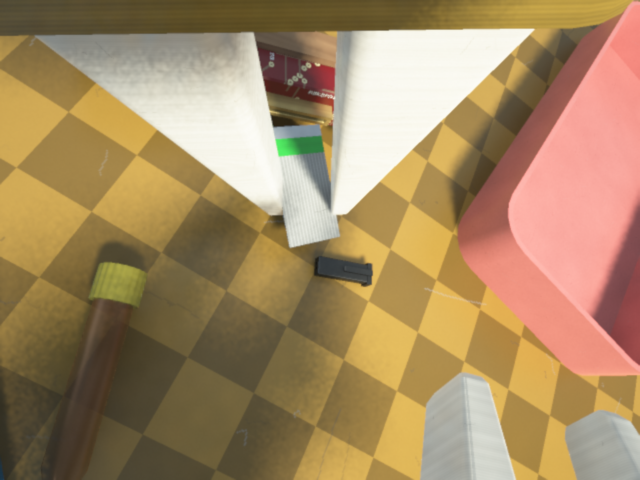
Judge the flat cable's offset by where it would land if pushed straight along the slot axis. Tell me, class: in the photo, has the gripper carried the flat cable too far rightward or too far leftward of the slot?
It has carried it too far leftward.
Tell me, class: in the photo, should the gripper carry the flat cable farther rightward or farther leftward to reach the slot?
It should carry it farther rightward.
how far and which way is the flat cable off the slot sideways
1.0 mm left
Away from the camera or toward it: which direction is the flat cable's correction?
Away from the camera.
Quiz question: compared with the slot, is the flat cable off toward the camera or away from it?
Toward it
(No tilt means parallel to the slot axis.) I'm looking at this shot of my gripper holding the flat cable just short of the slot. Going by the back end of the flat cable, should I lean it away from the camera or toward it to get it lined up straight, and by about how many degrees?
Toward the camera, 19°
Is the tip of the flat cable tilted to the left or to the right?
The tip is tilted to the left.
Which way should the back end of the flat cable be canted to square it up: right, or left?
It should be canted left.
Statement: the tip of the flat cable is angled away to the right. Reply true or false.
false
